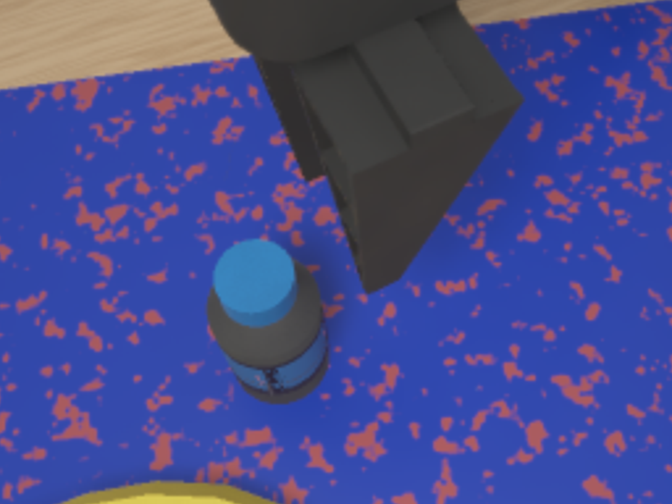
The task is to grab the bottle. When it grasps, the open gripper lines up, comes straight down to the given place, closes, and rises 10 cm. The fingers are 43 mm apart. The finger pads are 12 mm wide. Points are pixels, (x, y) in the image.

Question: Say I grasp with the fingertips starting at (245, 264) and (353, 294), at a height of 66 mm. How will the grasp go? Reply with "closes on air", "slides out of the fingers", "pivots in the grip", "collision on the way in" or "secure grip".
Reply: collision on the way in
